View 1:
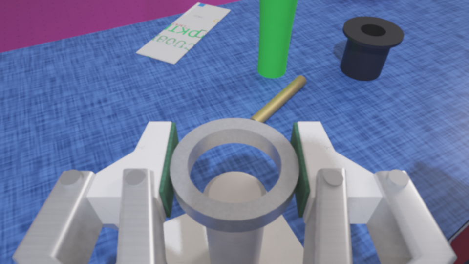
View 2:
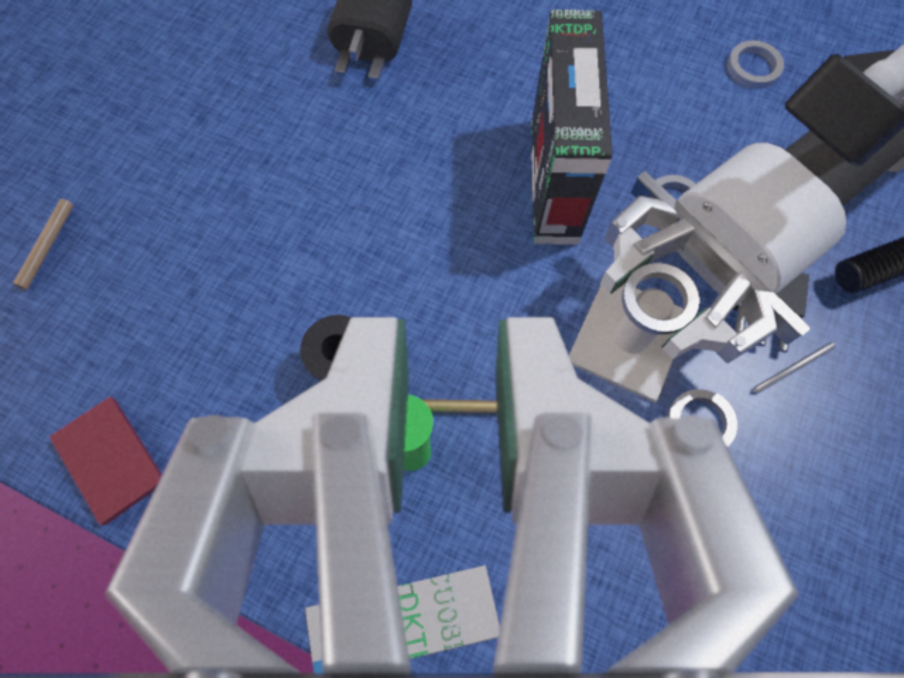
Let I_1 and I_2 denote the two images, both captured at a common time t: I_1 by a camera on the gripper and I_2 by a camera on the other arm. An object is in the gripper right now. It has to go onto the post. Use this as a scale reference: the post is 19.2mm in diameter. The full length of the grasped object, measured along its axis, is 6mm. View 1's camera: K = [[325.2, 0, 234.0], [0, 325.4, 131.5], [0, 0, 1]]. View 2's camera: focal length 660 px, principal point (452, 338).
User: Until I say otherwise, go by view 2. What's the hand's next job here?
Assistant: It's lined up and straight, so guide it straight on.
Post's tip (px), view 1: (234, 194)
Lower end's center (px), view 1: (234, 176)
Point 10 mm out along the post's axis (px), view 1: (235, 173)
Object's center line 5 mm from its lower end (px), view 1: (234, 165)
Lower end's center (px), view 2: (657, 301)
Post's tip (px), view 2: (655, 305)
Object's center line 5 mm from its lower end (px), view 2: (660, 297)
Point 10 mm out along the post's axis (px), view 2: (661, 296)
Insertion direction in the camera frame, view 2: [0.00, 0.35, 0.94]
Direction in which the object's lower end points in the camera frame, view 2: [0.00, 0.35, 0.94]
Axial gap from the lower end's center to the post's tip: 7 mm
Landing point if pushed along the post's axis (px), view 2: (653, 307)
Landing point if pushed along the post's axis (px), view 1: (234, 189)
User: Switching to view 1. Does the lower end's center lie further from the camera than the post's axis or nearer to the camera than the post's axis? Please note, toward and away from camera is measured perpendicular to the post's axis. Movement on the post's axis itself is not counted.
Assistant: Further
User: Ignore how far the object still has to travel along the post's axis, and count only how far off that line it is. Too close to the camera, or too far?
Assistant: Too far.
